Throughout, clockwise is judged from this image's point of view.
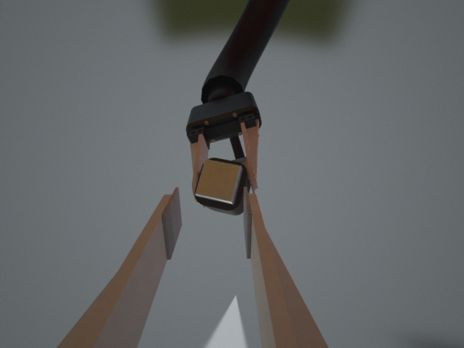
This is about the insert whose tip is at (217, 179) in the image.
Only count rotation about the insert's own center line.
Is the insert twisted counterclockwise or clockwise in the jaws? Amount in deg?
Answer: clockwise, 25 degrees
